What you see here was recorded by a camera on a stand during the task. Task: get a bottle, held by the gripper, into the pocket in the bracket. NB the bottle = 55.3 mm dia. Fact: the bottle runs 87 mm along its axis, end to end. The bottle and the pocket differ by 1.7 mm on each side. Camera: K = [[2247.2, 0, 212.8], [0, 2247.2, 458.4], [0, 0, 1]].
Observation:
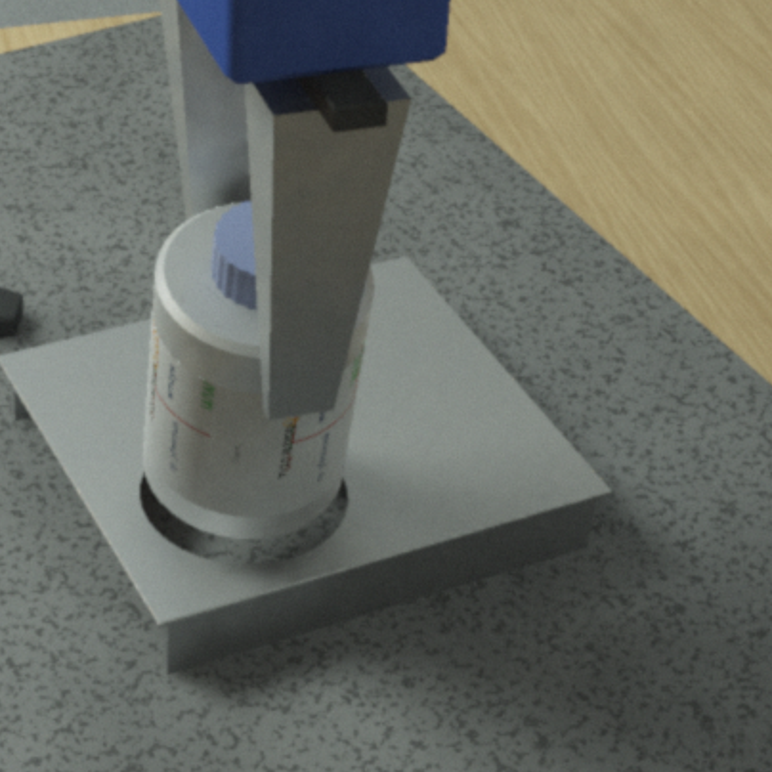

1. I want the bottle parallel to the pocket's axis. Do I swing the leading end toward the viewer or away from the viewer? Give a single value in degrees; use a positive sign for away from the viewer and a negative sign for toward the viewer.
-9
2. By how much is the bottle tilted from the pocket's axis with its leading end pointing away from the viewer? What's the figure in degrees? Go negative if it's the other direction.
9
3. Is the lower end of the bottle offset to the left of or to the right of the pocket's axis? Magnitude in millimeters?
left, 0.7 mm
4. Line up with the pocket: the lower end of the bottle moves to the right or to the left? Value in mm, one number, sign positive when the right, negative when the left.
0.7
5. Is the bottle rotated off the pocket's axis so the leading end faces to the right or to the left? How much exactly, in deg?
left, 3 degrees
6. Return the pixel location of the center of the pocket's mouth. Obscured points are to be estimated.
(243, 493)
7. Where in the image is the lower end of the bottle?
(242, 464)
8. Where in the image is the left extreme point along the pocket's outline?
(139, 487)
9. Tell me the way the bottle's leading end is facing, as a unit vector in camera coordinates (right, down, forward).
[-0.07, 0.65, 0.76]
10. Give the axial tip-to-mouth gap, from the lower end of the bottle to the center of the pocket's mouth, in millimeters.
11.8 mm
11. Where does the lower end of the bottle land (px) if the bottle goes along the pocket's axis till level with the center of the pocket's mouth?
(241, 496)
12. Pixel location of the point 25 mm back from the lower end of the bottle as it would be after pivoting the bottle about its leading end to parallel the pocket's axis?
(246, 394)
